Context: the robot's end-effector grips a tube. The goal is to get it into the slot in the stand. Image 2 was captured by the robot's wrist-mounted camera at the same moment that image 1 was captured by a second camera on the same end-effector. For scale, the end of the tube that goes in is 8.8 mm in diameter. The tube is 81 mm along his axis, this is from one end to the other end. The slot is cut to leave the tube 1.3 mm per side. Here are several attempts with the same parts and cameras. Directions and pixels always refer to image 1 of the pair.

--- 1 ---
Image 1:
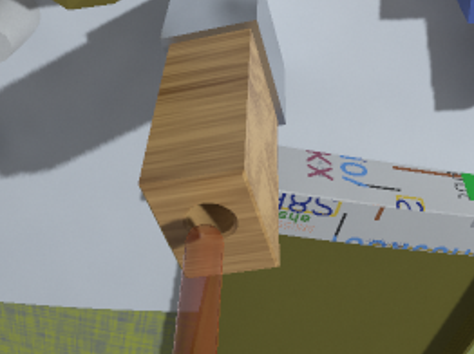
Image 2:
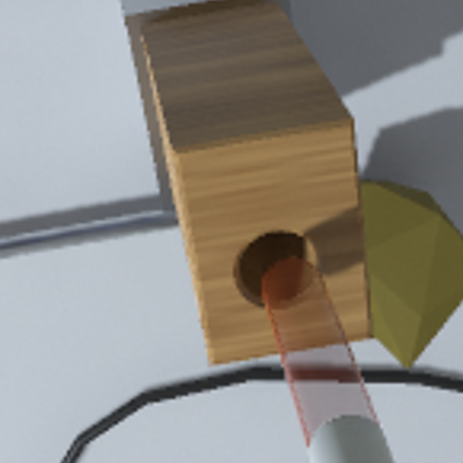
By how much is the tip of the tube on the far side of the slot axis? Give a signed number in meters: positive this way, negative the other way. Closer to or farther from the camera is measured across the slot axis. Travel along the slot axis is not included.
0.000

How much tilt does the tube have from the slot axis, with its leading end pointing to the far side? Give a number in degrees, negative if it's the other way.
0

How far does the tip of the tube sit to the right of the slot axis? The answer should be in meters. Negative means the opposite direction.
-0.001

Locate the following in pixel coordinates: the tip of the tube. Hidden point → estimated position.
(206, 229)

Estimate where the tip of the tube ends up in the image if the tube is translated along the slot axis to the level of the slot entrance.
(206, 223)

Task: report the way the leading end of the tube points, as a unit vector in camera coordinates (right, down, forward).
[0.00, -0.54, 0.84]

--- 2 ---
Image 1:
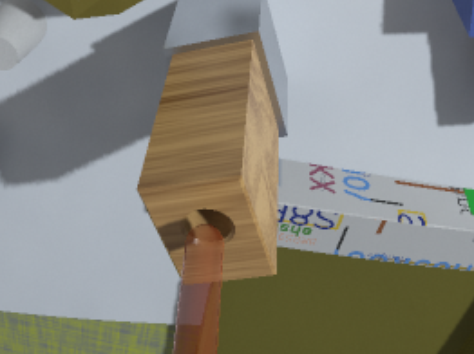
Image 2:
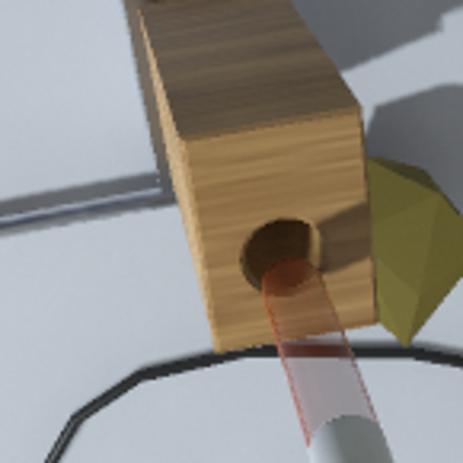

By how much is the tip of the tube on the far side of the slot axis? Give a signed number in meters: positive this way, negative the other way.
-0.002

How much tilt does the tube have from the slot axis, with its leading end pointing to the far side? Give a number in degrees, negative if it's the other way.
-2

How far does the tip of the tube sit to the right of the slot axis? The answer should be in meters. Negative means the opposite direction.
0.000

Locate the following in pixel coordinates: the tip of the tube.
(206, 229)

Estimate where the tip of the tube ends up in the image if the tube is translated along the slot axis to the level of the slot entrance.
(206, 223)

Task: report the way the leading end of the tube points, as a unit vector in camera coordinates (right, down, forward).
[0.00, -0.54, 0.84]
